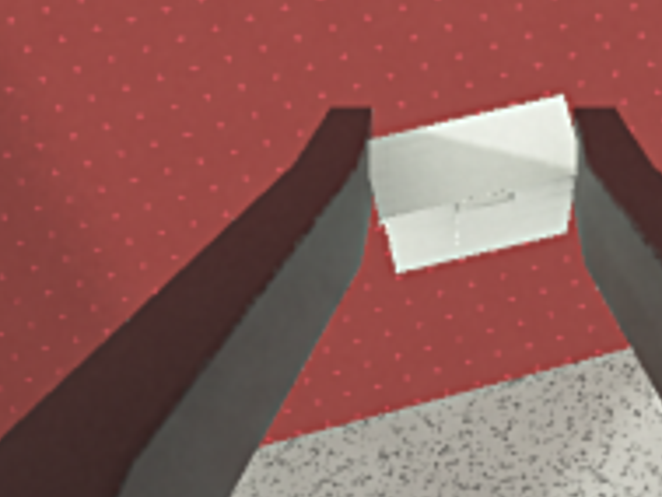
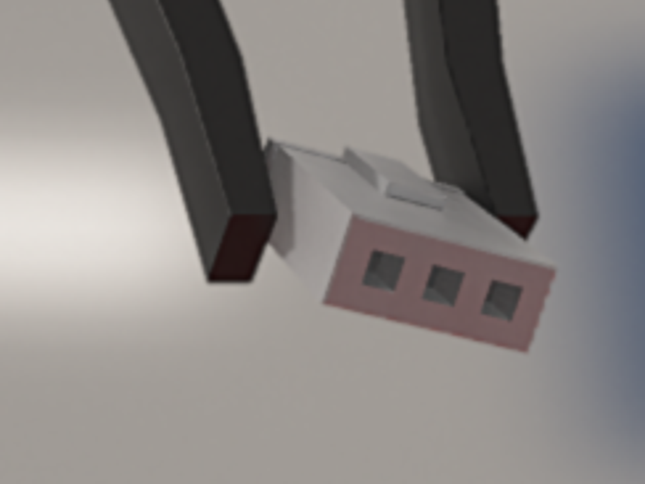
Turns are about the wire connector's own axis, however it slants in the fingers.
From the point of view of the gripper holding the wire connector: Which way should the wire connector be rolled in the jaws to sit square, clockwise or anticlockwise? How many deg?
13.8 degrees clockwise

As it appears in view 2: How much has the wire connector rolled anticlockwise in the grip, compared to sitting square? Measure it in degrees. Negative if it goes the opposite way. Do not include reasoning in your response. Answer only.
-13.8

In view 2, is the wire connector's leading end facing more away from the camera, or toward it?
Toward

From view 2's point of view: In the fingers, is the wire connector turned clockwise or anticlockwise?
Clockwise
